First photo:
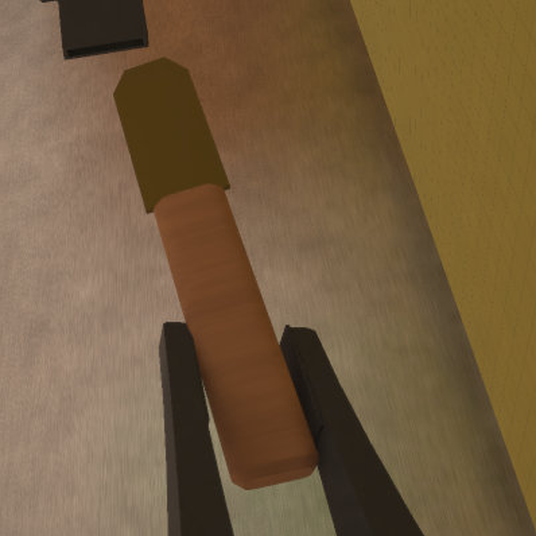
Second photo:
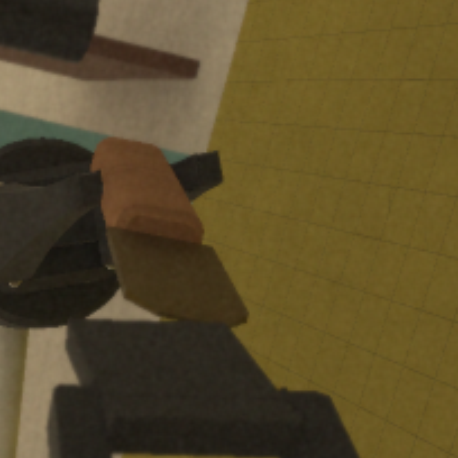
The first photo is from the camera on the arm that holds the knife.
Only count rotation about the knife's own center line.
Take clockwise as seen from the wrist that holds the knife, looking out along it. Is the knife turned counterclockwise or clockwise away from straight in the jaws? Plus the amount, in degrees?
Counterclockwise, 19°
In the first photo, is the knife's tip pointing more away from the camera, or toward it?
Away
